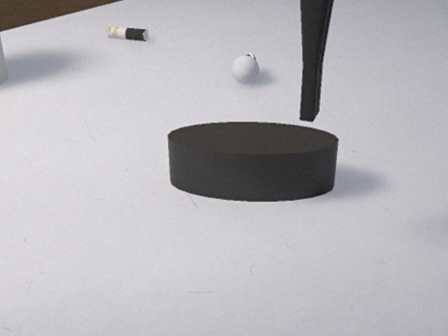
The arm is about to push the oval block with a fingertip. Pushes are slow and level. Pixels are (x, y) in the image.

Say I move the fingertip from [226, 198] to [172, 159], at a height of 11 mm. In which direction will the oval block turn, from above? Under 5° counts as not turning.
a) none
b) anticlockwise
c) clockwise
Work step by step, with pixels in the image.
In the image, it goes mostly left.
The center of mass is at [251, 160]. Projected to the push's height, it's at [251, 169].
The push's line passes below the center of mass.
Pushing left, below the center of mass, turns it clockwise.
Answer: c
